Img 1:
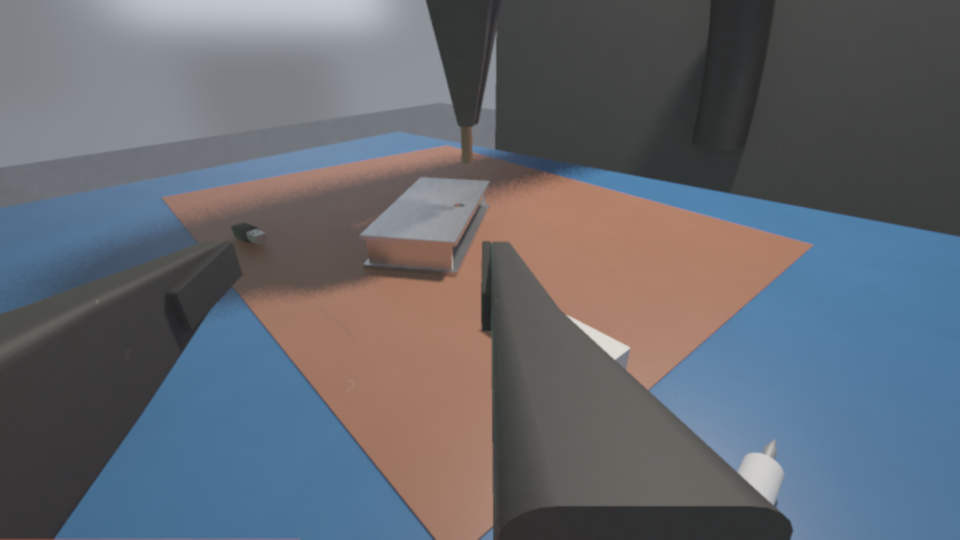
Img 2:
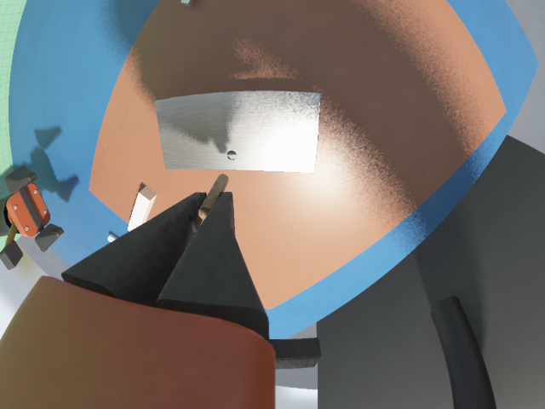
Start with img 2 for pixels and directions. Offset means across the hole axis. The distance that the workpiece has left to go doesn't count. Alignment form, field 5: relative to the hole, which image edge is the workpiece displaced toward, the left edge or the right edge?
Right edge

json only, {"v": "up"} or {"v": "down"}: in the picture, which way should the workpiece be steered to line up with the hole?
{"v": "up"}

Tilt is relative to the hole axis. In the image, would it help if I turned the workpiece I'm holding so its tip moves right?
Yes

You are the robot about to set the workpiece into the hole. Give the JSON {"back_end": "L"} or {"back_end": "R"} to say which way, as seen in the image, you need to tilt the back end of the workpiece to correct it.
{"back_end": "L"}
